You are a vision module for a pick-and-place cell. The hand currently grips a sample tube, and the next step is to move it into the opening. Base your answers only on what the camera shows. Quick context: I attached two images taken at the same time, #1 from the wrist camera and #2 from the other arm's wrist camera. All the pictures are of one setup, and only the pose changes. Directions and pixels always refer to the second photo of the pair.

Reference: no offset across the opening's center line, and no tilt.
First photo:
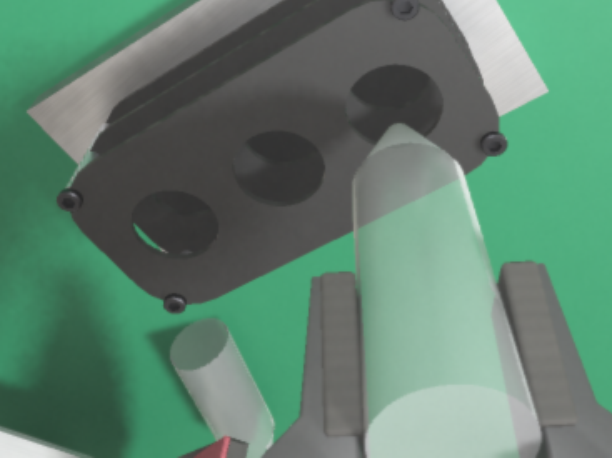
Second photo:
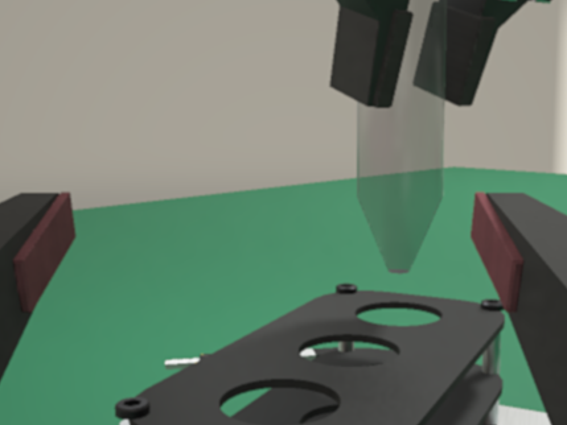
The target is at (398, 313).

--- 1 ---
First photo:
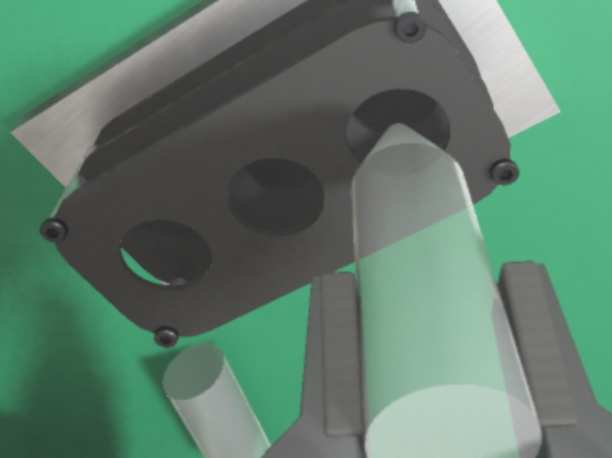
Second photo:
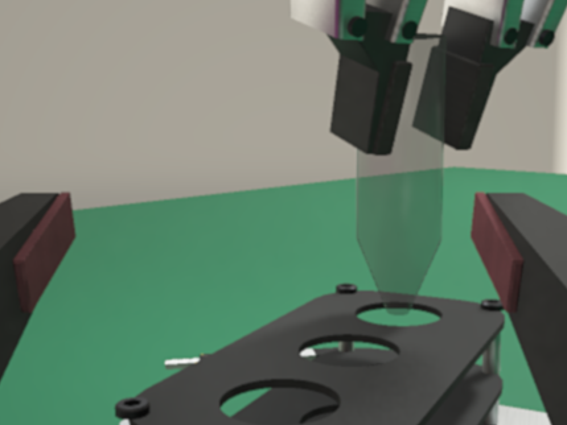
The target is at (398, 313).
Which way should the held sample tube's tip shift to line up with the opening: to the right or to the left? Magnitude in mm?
Right, 0.1 mm

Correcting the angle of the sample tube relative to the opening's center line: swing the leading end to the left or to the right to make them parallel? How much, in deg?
0°
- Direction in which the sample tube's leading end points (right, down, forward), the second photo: [0.01, 0.99, 0.14]

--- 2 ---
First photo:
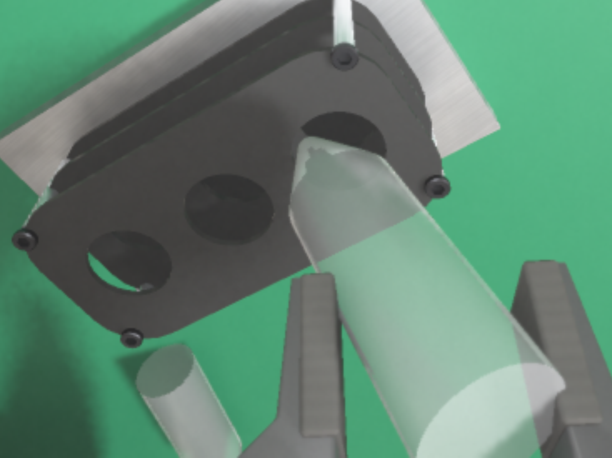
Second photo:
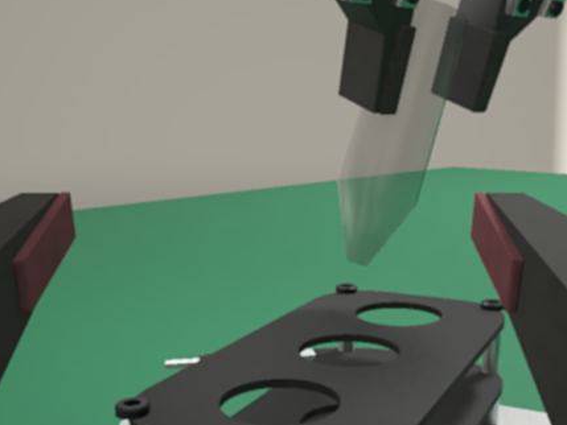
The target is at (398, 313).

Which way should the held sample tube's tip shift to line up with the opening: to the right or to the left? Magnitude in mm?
Right, 11.7 mm

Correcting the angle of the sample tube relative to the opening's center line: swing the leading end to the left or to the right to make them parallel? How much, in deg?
Right, 15°
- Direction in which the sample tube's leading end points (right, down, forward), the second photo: [-0.28, 0.96, -0.06]

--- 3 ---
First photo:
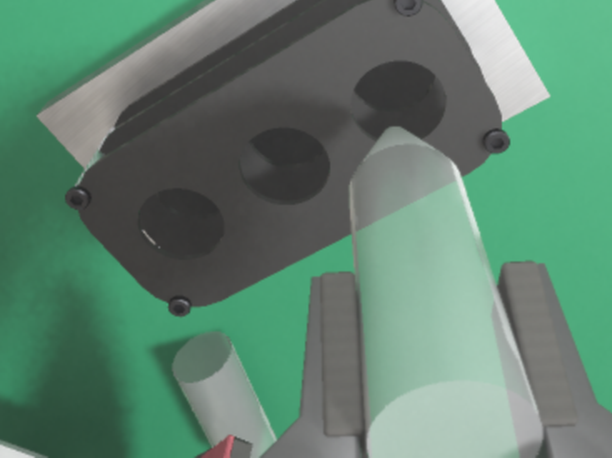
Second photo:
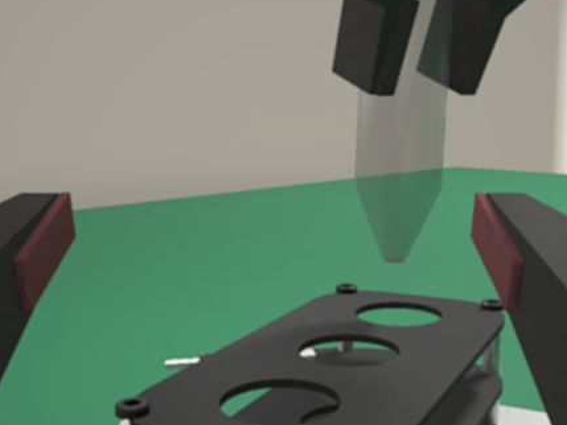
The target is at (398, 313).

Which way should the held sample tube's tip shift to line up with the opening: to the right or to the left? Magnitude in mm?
Right, 1.3 mm

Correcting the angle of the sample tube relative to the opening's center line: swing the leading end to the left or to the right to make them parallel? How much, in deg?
Right, 2°
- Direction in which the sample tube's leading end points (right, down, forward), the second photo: [-0.03, 0.99, 0.17]
